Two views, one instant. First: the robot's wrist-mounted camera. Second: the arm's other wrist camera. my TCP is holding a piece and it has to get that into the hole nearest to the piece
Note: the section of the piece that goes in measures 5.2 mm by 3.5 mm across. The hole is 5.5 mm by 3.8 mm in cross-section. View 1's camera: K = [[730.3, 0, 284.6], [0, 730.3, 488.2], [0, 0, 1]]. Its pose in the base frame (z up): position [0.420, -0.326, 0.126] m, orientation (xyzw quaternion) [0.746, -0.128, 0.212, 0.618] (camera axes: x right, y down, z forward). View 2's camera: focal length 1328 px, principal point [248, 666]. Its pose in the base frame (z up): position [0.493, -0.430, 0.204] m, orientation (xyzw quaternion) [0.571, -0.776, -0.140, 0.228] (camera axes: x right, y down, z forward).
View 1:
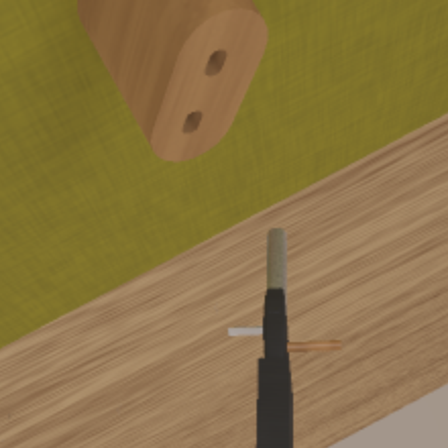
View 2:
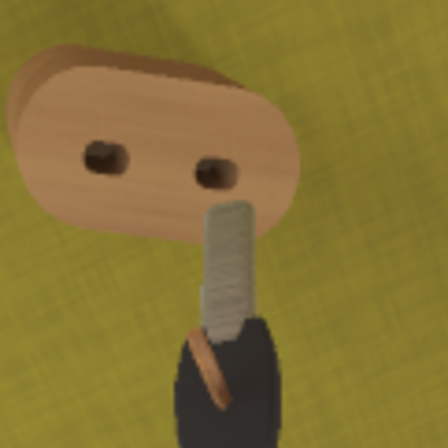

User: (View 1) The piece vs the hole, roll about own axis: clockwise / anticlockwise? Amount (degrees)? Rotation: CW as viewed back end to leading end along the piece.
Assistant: Anticlockwise, 27 degrees

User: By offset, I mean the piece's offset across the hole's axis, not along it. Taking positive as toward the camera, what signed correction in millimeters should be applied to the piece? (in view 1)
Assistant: -2.9 mm

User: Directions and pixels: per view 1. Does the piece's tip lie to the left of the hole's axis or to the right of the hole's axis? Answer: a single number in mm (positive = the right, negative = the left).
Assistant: 3.0

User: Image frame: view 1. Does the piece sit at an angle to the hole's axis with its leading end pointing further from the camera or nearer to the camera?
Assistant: Further

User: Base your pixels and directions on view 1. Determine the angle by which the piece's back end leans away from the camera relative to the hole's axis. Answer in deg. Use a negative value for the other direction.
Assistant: -27

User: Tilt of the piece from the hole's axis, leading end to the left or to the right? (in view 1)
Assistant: Right

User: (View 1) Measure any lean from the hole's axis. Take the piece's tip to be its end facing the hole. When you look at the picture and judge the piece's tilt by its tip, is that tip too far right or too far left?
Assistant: The tip is too far right.

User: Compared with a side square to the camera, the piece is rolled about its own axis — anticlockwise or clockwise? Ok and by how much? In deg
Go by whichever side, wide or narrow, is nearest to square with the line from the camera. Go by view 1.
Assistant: Hard to tell from this view: probably between 16 degrees clockwise and 12 degrees anticlockwise. I'd look again from closer, or from another side.

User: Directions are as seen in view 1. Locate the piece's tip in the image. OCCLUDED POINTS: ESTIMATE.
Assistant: [277, 238]

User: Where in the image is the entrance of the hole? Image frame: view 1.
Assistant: [192, 122]

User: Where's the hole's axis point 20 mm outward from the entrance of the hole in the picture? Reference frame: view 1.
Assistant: [239, 205]

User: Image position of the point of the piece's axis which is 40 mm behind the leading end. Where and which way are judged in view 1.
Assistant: [275, 416]

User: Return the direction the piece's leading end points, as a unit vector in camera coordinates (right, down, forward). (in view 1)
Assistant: [0.00, -0.88, 0.48]

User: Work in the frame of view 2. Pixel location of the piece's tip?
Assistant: [230, 214]

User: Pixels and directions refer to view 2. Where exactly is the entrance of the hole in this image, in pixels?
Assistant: [216, 174]

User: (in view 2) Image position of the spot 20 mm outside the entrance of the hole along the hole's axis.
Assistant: [248, 203]

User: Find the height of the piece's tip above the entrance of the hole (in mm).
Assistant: 31.2 mm

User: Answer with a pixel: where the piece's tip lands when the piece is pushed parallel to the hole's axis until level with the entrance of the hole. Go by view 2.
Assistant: [183, 167]

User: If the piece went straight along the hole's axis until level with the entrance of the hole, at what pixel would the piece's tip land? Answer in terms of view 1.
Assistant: [200, 105]

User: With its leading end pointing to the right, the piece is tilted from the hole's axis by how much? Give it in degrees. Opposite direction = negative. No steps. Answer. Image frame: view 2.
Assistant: 9

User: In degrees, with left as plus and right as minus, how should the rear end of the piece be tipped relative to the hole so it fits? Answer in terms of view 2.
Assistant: -9°
